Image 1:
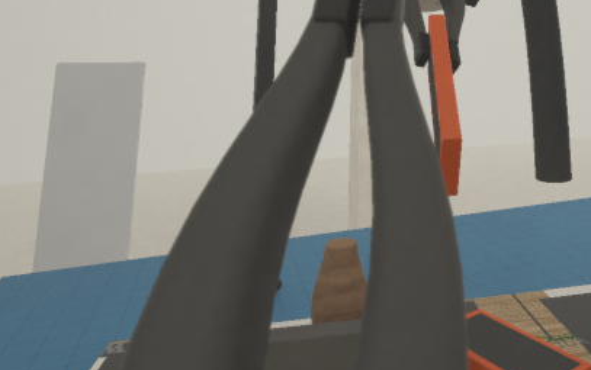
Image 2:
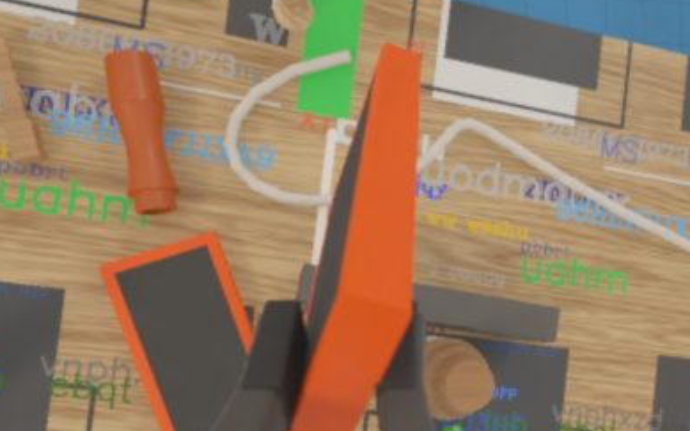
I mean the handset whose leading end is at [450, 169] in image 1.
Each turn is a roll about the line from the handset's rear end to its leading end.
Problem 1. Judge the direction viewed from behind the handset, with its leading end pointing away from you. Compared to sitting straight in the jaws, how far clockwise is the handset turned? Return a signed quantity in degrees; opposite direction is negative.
+21
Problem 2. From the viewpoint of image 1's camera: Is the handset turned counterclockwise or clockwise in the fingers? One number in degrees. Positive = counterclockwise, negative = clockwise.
+21
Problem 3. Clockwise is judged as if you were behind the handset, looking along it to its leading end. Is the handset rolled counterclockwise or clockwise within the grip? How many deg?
21° clockwise
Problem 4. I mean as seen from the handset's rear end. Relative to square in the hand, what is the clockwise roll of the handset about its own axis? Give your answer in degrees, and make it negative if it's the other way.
+21
